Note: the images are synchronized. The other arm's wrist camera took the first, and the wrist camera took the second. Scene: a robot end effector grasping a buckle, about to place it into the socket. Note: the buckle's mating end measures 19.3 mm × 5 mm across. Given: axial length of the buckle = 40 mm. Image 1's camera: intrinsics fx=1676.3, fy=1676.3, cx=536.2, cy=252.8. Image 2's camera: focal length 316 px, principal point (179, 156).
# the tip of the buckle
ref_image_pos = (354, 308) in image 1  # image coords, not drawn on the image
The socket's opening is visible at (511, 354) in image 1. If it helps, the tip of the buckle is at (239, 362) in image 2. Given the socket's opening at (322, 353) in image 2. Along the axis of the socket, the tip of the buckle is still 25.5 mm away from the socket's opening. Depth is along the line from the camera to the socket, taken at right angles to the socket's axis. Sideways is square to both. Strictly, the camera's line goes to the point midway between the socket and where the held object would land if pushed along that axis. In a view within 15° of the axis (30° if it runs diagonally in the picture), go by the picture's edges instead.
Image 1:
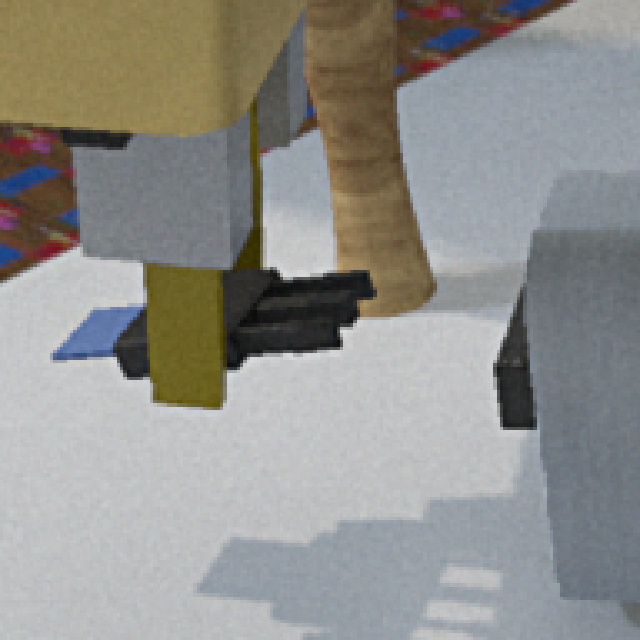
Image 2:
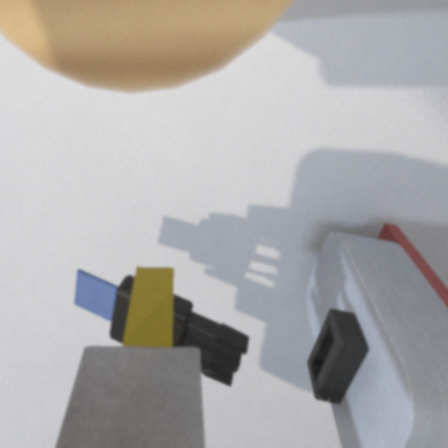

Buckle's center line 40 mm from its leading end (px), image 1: (147, 328)
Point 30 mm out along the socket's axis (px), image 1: (336, 352)
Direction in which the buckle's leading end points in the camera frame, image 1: [0.93, -0.10, -0.35]
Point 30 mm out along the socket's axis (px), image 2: (225, 332)
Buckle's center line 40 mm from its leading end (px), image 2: (117, 306)
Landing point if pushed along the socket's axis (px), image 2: (329, 382)
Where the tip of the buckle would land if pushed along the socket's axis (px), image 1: (506, 309)

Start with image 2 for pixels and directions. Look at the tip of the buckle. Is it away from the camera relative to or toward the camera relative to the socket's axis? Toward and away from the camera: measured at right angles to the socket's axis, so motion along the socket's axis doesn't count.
Toward

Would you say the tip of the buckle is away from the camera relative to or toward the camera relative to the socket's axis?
Toward

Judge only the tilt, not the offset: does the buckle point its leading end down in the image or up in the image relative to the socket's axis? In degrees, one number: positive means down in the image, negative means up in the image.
11

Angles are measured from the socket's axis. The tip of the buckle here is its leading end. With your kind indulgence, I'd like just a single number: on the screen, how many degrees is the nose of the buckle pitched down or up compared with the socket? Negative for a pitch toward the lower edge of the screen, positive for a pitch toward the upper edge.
-11°

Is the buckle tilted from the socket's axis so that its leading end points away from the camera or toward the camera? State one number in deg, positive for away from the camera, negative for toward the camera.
-1
